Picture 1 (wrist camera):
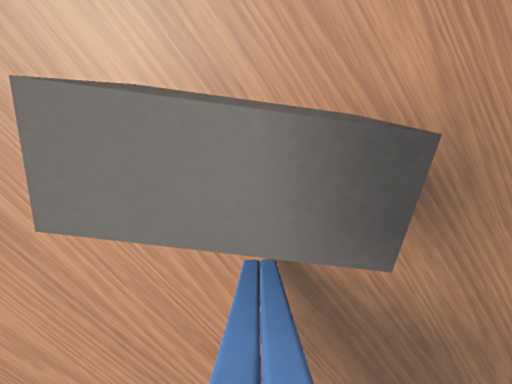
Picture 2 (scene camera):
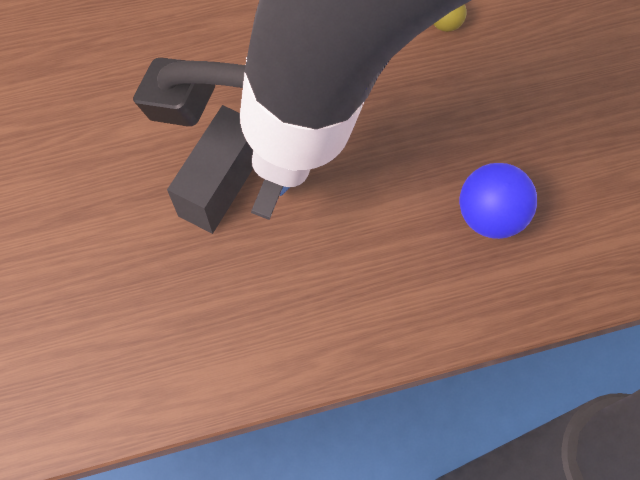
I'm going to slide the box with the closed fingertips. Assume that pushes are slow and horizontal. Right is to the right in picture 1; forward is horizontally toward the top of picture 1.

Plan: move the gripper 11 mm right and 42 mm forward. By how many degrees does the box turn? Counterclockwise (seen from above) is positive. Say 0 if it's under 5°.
23

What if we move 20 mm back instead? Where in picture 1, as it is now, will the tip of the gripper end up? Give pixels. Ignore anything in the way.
[259, 307]
